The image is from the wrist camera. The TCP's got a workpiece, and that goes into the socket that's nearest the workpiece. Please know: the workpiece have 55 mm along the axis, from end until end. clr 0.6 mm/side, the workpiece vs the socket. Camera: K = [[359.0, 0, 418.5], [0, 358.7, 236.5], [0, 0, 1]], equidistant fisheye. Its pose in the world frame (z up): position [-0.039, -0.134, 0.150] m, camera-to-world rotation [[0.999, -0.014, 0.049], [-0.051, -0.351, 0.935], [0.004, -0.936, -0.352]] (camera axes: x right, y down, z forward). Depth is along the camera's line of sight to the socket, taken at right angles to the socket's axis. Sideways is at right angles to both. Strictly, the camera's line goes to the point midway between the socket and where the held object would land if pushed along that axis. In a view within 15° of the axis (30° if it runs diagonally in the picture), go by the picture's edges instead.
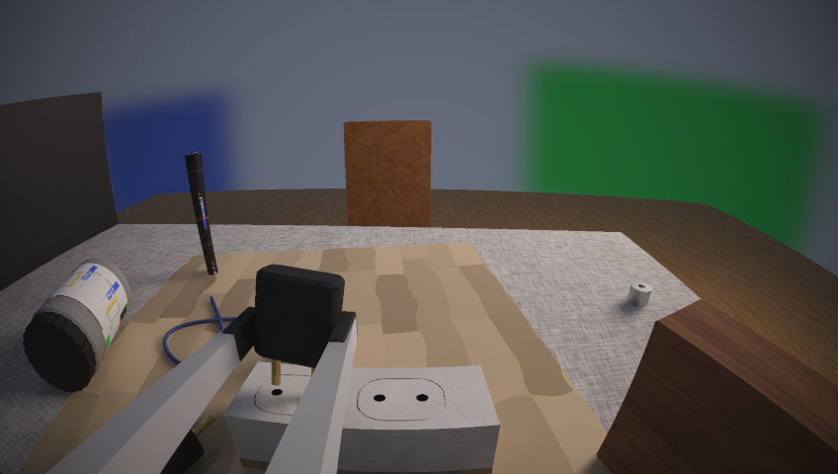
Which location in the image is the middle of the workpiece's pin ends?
(295, 388)
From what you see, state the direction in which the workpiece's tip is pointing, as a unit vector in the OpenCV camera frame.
[-0.14, 0.99, 0.09]
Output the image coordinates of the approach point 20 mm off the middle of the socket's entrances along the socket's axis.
(288, 357)
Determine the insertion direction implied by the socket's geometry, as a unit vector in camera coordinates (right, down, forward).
[0.00, 0.97, 0.22]
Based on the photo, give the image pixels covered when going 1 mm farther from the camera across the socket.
1.3
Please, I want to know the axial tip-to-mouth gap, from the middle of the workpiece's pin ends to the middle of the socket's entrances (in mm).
3.2 mm
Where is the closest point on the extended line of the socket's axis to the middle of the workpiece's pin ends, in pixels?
(294, 388)
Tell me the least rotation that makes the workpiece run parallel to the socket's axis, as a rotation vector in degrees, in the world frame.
[7, -8, 1]
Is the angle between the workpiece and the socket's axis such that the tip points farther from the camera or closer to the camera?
closer
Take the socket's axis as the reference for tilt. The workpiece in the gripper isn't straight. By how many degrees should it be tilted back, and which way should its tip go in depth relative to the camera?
4°, tip away from the camera
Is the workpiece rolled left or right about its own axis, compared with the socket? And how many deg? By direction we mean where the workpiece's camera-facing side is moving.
left, 2 degrees
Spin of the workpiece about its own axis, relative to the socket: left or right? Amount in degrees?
left, 2 degrees
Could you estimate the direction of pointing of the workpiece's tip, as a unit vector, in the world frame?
[-0.15, -0.26, -0.95]
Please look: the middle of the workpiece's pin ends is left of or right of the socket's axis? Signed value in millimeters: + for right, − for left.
0.2
